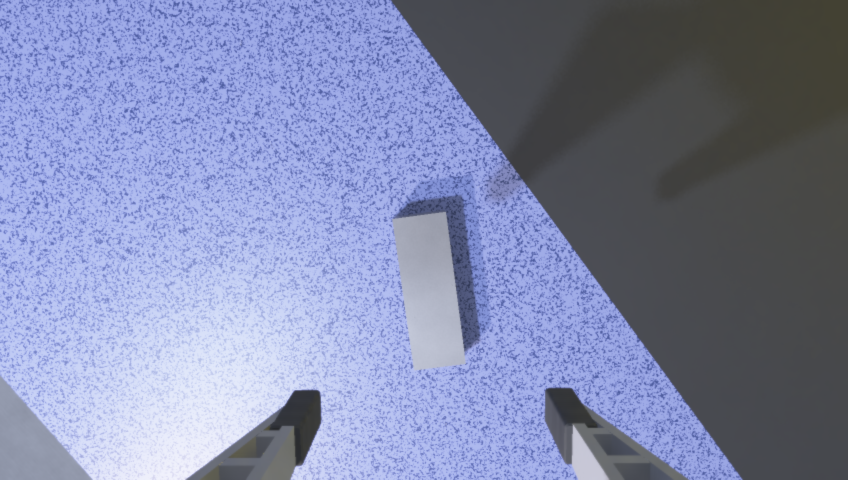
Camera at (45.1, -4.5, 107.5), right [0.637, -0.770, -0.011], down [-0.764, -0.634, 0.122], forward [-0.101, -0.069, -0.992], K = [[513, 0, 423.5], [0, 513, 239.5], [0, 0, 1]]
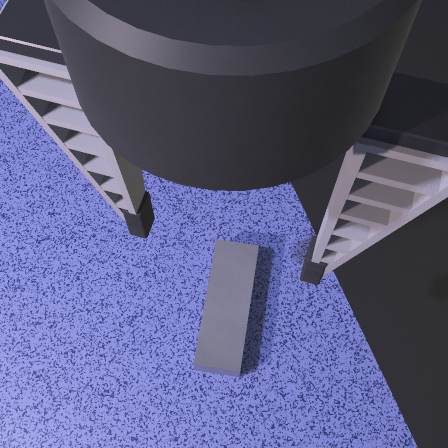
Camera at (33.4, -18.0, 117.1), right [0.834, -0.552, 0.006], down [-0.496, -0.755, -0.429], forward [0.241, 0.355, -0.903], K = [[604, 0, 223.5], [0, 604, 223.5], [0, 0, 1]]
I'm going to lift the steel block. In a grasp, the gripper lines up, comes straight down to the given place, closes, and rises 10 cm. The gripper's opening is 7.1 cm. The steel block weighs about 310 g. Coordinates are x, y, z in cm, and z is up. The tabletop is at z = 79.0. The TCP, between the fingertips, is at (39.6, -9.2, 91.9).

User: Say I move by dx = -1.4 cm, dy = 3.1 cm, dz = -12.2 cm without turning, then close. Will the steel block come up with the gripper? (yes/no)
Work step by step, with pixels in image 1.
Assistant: Open fingertips: (309, 293) and (437, 291)
Their height above the table: 0.7 cm
Way in: a finger hits the steel block at (438, 304).
Answer: no
